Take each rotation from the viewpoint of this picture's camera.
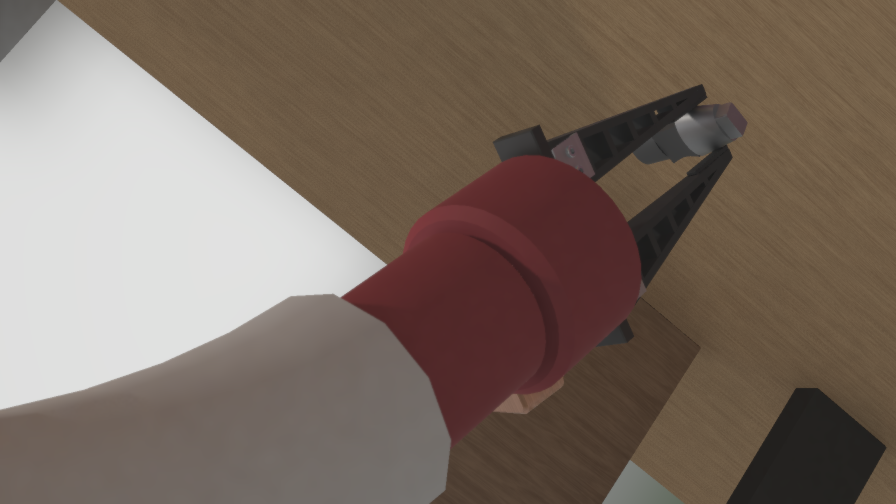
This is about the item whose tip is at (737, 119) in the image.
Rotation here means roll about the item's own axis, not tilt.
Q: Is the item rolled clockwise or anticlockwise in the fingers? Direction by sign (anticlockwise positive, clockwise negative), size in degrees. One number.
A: 25
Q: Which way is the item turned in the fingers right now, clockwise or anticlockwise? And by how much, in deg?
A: anticlockwise, 25°
